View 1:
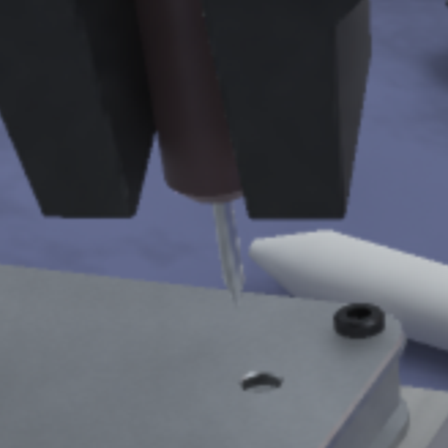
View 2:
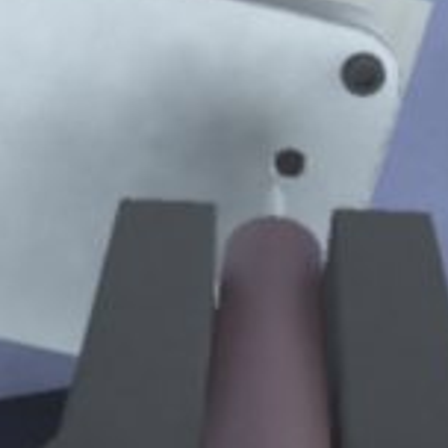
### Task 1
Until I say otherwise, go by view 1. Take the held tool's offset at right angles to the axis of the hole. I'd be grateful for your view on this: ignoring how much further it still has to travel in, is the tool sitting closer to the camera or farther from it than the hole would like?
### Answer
farther

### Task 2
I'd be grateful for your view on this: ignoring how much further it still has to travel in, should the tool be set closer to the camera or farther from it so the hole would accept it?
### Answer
closer

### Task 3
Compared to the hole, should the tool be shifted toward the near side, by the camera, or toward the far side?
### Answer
Toward the near side, 1.4 mm.

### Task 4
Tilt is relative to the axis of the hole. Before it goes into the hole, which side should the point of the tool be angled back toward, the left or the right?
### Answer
It should be angled back toward the left.

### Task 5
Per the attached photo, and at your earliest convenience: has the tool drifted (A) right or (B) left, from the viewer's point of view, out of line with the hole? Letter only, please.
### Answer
B

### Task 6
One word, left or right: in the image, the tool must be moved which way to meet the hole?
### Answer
right

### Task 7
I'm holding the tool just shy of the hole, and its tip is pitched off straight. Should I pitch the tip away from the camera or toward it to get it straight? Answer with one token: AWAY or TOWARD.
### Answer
TOWARD

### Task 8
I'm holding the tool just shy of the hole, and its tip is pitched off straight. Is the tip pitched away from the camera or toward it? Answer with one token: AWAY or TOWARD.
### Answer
AWAY

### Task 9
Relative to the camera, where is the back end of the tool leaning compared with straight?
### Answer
Toward the camera
